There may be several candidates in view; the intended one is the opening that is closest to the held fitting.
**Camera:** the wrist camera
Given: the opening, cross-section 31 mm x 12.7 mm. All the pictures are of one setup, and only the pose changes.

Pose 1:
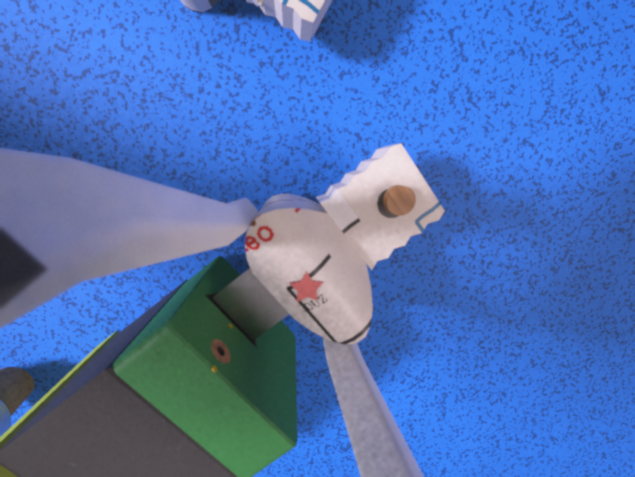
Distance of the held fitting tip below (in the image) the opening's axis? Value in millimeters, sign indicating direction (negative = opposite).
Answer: 0
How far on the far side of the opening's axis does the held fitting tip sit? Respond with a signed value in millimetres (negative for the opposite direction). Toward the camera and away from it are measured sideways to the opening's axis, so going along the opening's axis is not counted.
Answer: 0
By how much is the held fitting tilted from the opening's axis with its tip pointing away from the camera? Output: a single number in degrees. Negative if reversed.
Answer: 0.0

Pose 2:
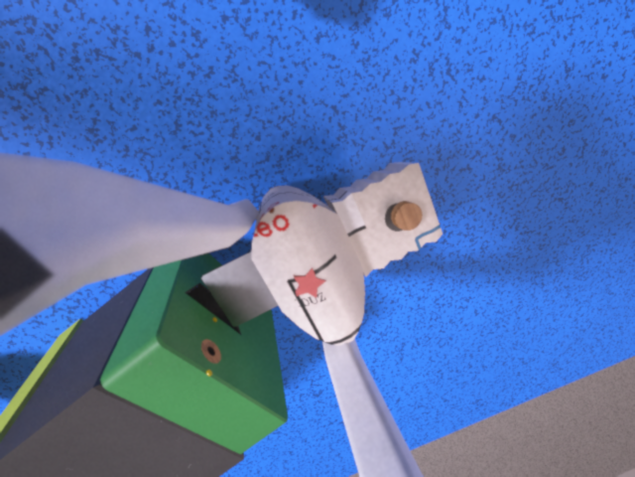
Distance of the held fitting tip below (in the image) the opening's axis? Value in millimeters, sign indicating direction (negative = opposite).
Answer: -2
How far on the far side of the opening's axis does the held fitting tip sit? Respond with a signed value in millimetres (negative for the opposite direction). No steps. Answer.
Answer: -3
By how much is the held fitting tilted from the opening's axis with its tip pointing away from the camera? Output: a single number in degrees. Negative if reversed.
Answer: -6.0

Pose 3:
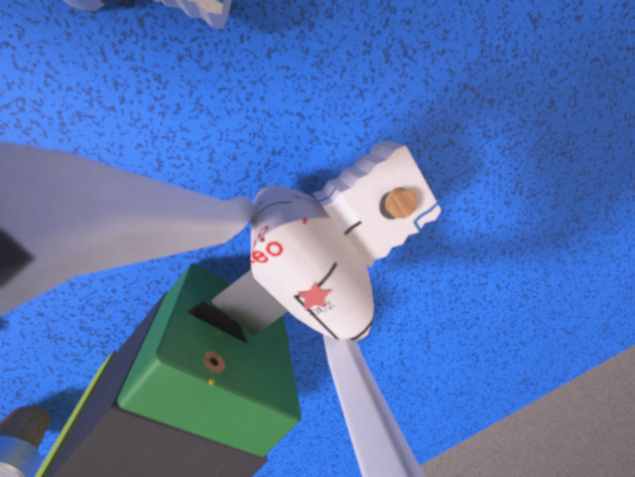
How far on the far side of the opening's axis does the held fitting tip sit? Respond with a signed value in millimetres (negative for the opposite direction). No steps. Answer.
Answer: -6
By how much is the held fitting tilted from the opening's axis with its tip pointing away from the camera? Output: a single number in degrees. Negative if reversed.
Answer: -2.8

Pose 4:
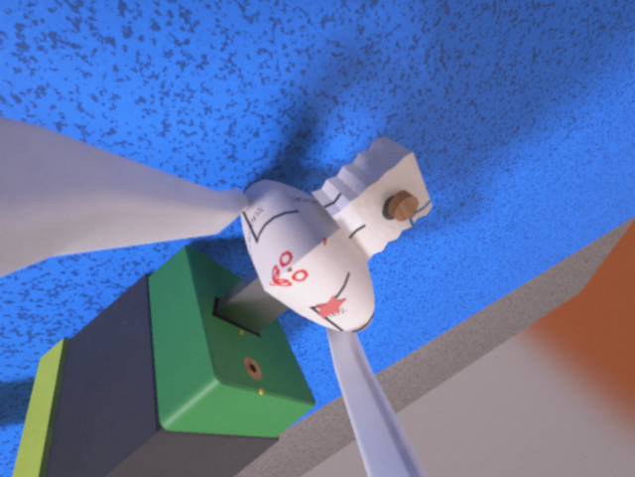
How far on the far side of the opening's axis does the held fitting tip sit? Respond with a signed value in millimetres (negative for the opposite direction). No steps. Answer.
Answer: -1
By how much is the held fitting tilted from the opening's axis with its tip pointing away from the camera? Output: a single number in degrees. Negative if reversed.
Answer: +0.6

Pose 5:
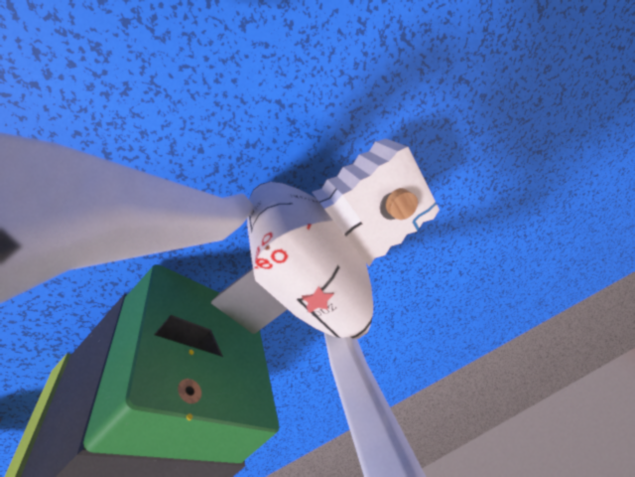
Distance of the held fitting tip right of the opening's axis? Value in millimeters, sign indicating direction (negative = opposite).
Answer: +6
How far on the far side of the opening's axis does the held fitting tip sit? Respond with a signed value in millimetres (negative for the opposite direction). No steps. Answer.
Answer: +4
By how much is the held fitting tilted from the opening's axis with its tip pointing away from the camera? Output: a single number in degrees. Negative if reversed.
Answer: -5.4

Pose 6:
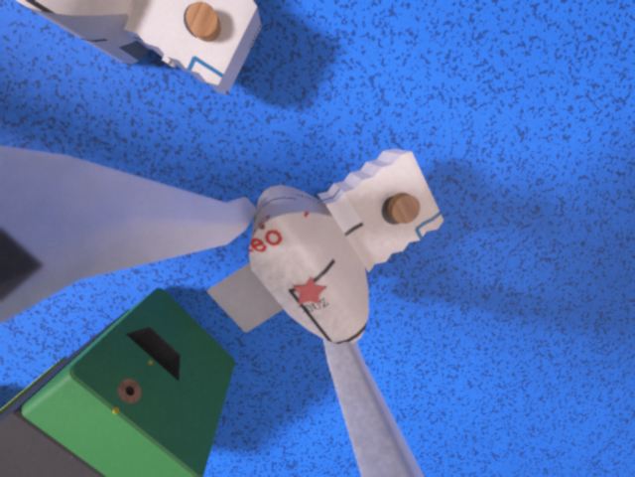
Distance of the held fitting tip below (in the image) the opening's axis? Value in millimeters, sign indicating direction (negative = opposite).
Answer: +4
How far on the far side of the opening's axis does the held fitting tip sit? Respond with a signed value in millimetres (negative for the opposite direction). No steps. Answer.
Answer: -7
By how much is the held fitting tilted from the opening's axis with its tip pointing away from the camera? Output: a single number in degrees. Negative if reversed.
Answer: -1.3

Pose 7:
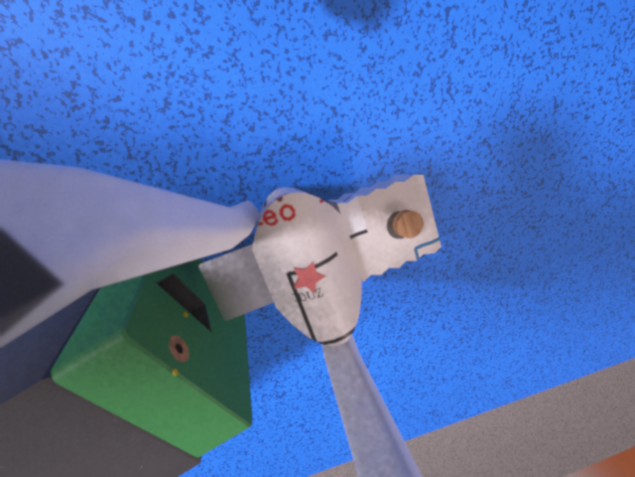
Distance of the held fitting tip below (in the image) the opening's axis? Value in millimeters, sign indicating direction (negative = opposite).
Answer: +2
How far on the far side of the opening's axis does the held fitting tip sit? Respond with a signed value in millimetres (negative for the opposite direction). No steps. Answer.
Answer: +2
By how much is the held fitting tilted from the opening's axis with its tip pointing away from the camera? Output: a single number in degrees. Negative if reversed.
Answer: -5.6

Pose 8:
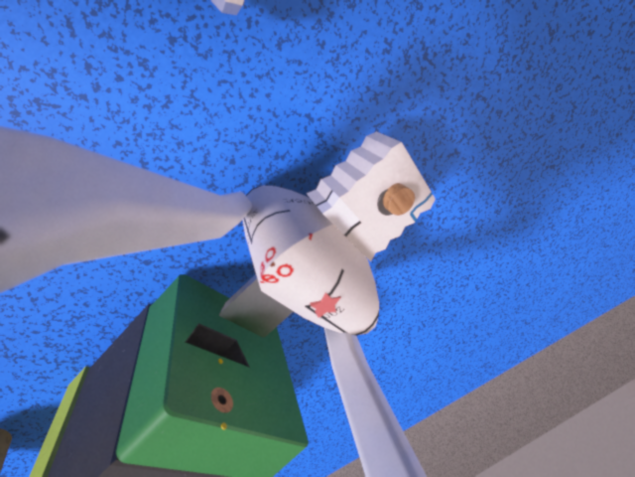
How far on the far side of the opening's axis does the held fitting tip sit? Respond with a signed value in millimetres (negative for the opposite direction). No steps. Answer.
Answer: +6
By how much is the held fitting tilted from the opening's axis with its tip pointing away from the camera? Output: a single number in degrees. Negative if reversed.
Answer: -1.3
